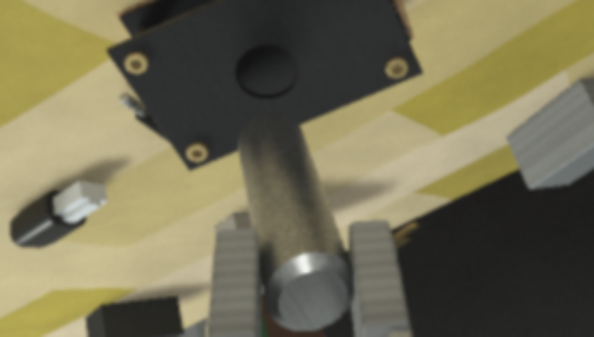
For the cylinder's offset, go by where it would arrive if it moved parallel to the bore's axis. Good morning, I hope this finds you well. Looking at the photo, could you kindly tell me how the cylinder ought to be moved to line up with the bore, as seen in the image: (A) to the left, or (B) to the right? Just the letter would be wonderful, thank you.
A
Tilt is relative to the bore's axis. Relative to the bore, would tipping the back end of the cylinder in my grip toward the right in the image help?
No
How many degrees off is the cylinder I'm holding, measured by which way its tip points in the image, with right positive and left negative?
-7°
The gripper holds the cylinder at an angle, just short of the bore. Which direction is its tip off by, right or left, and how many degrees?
Left, 7 degrees
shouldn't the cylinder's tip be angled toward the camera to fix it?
yes
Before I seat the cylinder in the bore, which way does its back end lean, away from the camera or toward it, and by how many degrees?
Toward the camera, by 9 degrees.
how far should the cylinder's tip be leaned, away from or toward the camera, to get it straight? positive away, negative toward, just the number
-9°
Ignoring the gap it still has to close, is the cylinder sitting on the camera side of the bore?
No
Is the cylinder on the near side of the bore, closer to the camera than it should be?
No
